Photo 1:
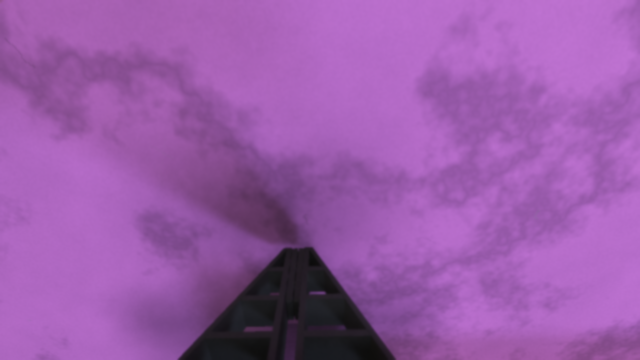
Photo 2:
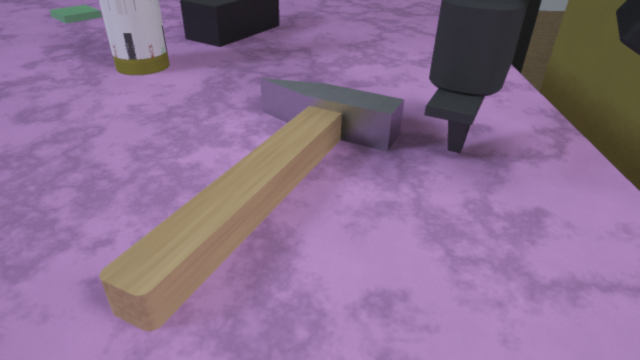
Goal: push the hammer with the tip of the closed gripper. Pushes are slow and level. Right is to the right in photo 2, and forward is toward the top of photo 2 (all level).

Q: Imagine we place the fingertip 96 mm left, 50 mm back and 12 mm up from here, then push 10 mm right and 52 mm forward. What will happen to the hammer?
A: It slides, and turns clockwise by about 10° (seen from above).
